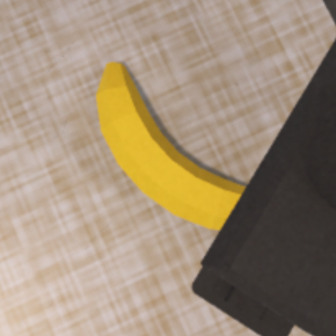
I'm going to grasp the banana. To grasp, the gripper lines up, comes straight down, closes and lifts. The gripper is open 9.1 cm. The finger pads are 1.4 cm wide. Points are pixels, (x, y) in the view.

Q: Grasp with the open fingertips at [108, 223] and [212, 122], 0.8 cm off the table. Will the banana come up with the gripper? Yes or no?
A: Yes
